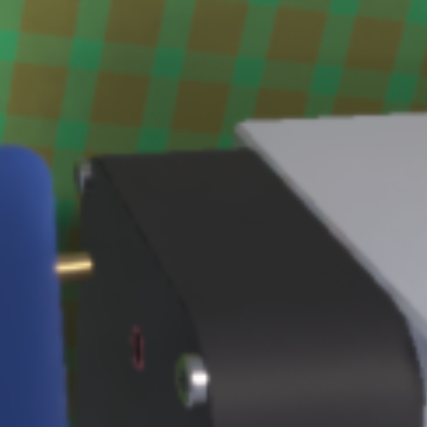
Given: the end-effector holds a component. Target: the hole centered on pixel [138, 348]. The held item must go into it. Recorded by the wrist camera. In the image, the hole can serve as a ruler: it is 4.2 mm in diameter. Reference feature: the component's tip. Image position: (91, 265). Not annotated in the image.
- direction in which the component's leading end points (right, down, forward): [0.96, -0.07, 0.28]
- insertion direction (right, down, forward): [0.99, -0.05, 0.16]
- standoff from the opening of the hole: 6.0 mm
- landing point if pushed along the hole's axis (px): (133, 262)
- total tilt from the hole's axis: 7 deg
